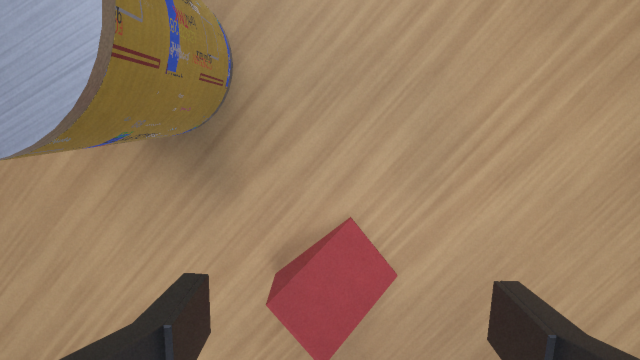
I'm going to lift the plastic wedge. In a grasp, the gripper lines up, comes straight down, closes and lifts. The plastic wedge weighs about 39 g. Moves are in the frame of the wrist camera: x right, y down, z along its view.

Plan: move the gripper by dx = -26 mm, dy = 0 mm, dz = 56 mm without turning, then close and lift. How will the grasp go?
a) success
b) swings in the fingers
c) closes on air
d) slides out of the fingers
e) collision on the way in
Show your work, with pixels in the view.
Open fingertips: (191, 264) and (384, 269)
Their height above the table: 22 mm
Way in: clear.
The fingers overlap it by 10 mm from their tips.
They meet a corner or a slope.
That's too steep for friction to hold.
Answer: d

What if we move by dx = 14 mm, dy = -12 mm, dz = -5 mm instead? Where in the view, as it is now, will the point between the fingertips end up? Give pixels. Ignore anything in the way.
(393, 275)

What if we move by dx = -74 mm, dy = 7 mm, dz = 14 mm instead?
(153, 313)
